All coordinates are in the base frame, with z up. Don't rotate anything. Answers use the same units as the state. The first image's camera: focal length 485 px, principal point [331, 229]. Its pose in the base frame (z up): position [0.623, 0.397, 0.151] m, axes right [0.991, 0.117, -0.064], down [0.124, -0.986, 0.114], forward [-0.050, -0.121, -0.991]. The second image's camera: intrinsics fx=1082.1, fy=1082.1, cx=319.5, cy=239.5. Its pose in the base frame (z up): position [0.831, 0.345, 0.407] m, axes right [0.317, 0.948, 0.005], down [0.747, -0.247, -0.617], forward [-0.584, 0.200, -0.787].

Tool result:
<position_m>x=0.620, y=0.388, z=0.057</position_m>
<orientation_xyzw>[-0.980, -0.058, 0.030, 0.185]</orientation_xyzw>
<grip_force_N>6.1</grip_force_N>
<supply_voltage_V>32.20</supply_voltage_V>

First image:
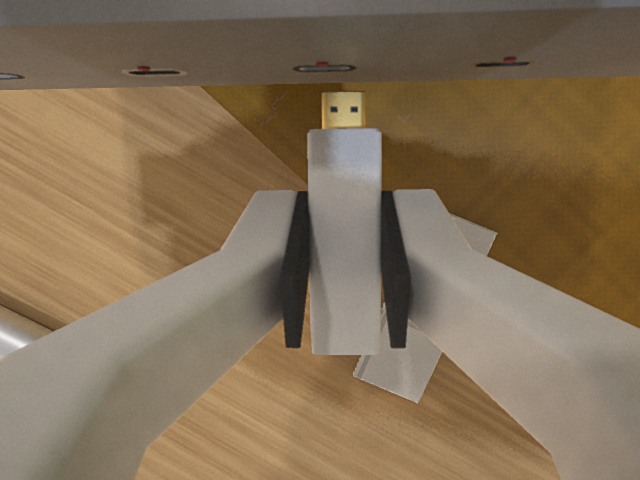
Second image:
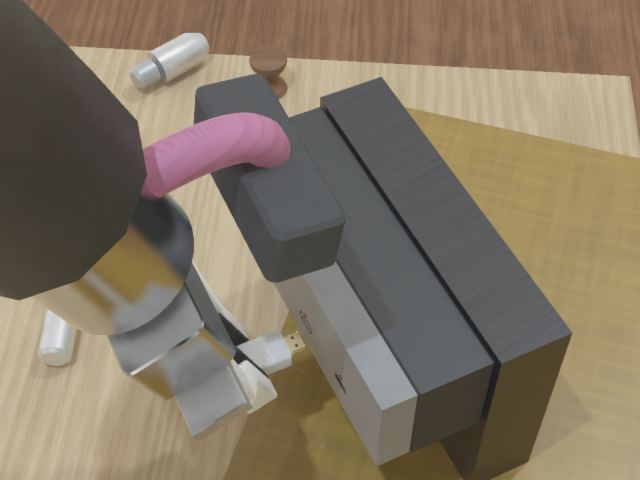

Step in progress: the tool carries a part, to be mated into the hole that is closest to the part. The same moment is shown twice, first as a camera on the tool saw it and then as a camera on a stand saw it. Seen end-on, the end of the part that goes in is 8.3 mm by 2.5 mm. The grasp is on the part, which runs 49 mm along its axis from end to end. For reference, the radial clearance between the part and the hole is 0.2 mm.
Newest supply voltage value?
32.20 V
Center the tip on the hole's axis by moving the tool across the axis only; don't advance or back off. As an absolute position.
x=0.617, y=0.388, z=0.063
